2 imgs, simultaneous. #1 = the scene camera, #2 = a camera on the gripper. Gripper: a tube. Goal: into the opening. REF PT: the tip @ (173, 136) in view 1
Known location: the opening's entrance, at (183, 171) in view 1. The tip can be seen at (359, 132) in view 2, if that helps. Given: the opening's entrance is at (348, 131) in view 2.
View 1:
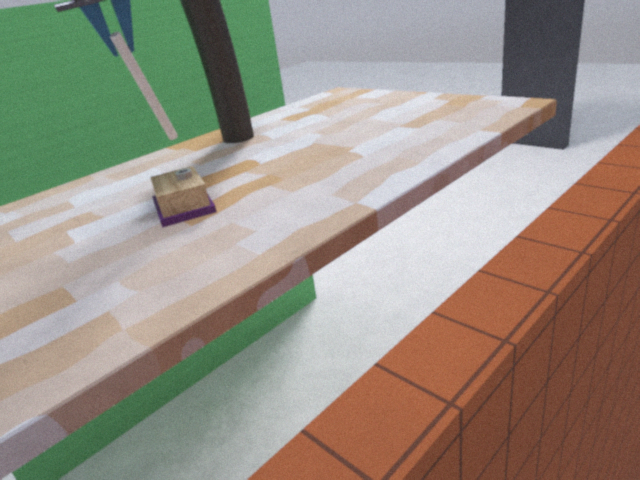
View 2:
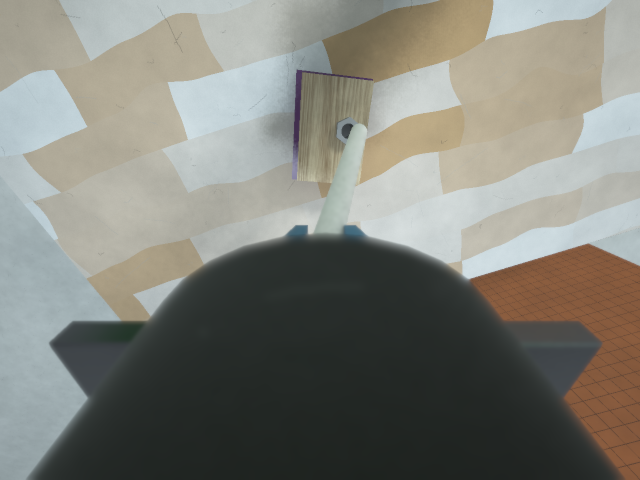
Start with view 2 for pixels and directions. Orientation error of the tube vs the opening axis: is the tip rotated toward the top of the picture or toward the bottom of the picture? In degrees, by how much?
15.2° up

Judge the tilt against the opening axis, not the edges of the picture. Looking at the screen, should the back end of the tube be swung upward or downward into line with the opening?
upward

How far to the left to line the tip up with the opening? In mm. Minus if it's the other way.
0

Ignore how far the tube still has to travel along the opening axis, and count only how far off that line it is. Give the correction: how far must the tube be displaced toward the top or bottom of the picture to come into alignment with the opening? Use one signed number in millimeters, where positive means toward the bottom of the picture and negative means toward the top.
+1 mm

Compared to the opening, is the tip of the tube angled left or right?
Right.

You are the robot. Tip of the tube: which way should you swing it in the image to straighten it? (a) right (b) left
b
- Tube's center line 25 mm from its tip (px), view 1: (164, 120)
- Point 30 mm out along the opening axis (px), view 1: (177, 149)
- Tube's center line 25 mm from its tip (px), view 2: (355, 145)
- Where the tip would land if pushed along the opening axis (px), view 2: (348, 129)
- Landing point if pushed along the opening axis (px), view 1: (182, 171)
